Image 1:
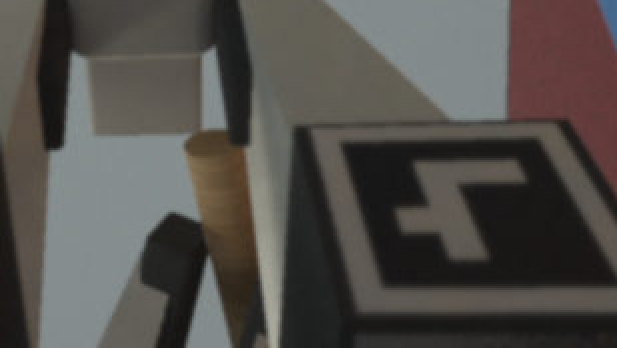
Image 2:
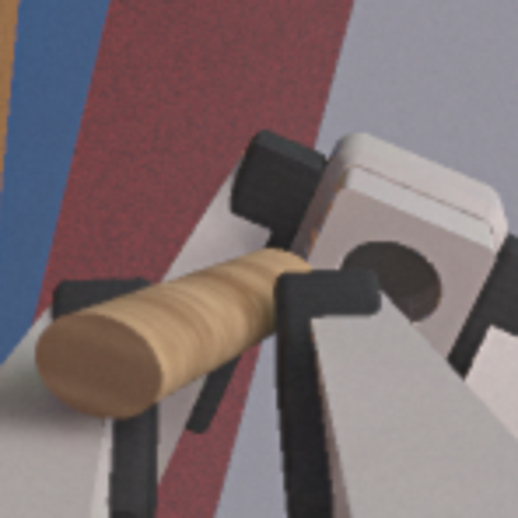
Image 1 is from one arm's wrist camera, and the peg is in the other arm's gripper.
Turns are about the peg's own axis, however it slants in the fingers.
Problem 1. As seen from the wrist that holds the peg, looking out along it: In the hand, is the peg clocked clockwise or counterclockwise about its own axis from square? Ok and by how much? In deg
clockwise, 20 degrees
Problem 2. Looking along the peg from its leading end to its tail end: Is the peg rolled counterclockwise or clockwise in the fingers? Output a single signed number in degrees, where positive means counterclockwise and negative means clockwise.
+20
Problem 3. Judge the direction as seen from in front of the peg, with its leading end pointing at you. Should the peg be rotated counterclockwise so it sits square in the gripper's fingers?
no
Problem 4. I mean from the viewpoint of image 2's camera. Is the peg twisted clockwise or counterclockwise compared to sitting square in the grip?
clockwise
